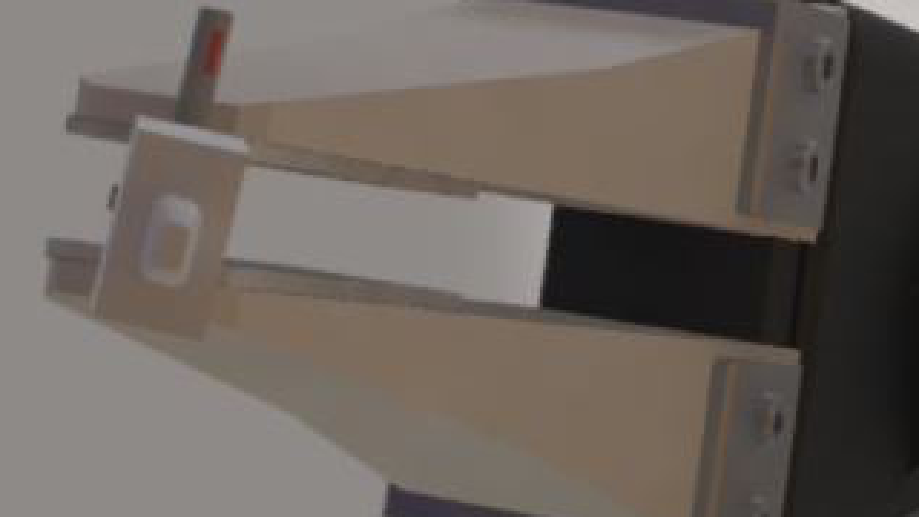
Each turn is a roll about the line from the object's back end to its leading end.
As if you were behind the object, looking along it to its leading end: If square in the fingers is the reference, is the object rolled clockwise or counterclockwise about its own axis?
Counterclockwise

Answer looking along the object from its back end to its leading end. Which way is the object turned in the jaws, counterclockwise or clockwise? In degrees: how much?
Counterclockwise, 5 degrees

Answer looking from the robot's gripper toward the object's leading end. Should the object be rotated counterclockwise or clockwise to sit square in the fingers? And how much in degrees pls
Clockwise, 5 degrees

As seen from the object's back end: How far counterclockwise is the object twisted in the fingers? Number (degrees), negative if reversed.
5
